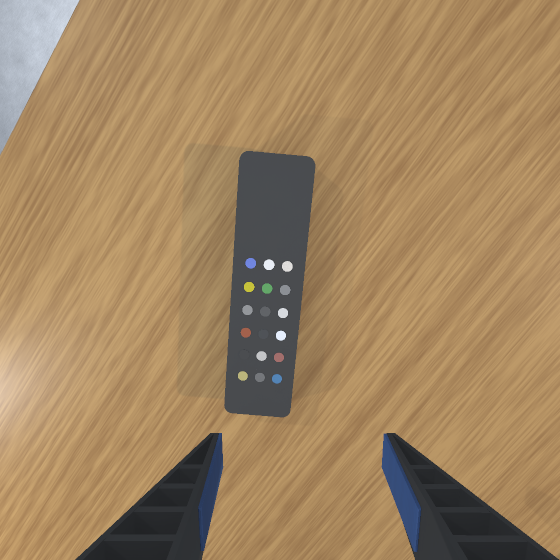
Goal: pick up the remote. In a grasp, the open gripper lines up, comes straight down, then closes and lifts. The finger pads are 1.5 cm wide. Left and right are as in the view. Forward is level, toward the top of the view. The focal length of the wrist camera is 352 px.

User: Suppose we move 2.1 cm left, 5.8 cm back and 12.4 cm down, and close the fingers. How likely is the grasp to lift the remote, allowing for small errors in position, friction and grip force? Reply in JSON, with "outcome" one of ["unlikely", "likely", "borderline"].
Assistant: {"outcome": "borderline"}

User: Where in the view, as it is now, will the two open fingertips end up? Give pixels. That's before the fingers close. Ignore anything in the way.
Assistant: (224, 408) and (304, 408)

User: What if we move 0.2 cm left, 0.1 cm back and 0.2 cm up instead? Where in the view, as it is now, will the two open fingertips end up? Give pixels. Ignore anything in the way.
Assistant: (217, 454) and (379, 454)

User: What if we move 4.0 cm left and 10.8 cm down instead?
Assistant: (189, 343) and (278, 343)
